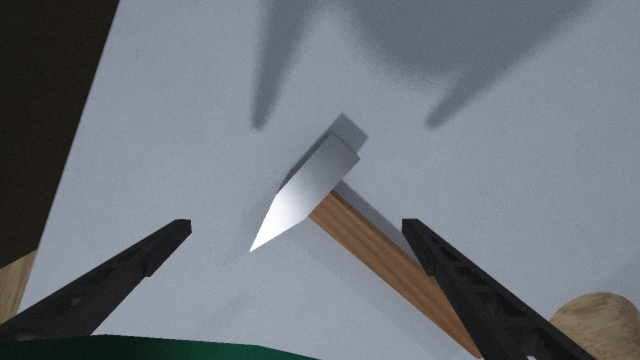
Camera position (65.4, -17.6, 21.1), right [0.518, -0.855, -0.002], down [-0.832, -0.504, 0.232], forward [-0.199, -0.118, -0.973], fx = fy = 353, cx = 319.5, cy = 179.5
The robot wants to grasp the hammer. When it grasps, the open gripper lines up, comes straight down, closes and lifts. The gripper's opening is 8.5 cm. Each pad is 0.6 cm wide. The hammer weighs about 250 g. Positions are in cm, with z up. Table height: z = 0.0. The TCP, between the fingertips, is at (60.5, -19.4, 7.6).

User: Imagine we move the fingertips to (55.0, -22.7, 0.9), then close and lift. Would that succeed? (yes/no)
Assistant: no
